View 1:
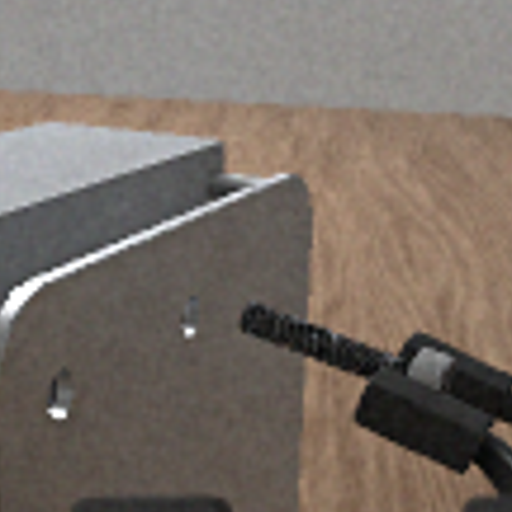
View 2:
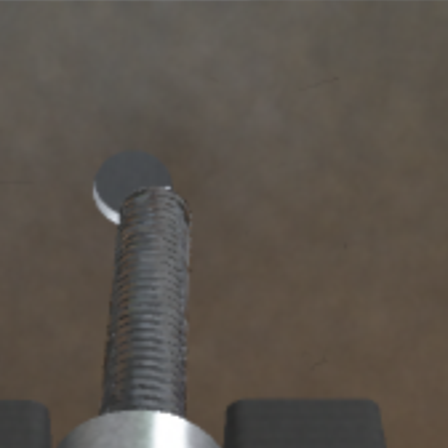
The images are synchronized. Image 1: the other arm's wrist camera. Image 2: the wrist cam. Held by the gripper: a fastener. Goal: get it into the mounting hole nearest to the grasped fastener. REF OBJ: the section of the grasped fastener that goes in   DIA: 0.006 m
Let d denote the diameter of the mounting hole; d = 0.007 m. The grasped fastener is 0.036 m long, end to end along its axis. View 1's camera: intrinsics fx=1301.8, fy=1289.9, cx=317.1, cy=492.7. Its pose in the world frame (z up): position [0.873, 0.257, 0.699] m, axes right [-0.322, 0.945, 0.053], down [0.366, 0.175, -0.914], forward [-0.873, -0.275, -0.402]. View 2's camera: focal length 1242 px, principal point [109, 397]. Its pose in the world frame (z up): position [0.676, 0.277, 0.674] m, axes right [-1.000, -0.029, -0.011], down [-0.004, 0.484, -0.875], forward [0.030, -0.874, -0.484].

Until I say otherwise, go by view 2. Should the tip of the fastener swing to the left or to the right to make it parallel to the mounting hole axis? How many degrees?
left, 2 deg

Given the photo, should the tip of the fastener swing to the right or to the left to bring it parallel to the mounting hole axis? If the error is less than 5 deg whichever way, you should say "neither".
neither

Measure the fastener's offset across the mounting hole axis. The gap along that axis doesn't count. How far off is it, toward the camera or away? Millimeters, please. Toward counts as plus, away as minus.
+1 mm

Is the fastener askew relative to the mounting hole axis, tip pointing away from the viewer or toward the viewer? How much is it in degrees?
toward, 12 deg

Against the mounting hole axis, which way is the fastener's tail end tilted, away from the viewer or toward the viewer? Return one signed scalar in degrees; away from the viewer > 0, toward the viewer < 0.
12
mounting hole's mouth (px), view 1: [191, 316]
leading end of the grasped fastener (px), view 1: [245, 315]
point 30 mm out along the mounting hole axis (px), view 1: [361, 341]
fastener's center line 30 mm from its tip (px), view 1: [409, 378]
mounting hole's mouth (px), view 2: [133, 188]
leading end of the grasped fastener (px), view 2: [154, 215]
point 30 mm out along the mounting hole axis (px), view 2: [127, 339]
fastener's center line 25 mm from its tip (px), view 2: [142, 421]
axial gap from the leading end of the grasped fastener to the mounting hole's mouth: 9 mm
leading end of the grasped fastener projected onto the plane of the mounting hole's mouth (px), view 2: [154, 178]
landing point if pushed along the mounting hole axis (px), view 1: [196, 308]

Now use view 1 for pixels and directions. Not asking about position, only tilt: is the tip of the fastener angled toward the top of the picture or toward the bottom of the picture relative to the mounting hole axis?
up

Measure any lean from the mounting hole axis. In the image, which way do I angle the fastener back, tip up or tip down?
Tip down
